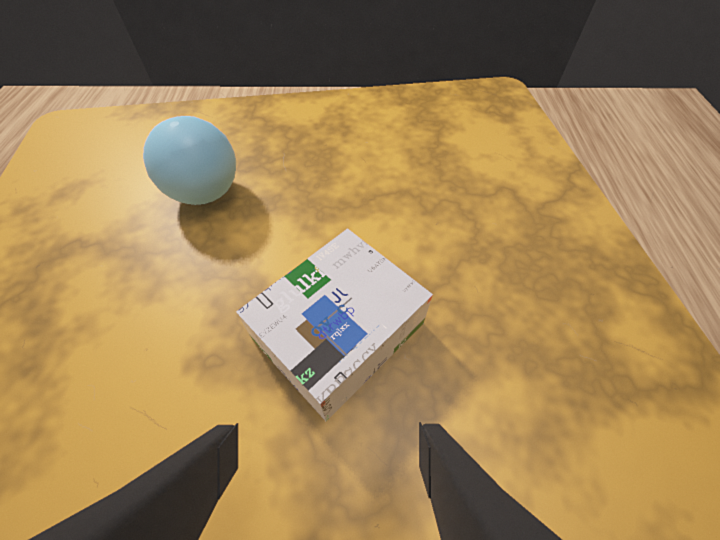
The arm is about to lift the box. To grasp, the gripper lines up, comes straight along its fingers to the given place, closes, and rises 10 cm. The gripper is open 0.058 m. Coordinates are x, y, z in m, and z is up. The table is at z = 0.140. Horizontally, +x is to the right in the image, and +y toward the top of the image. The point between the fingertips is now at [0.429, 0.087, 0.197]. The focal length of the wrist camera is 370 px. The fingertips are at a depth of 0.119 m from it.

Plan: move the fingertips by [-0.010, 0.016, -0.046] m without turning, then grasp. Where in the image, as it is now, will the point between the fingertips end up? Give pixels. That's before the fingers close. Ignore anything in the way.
[314, 425]

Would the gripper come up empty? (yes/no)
yes
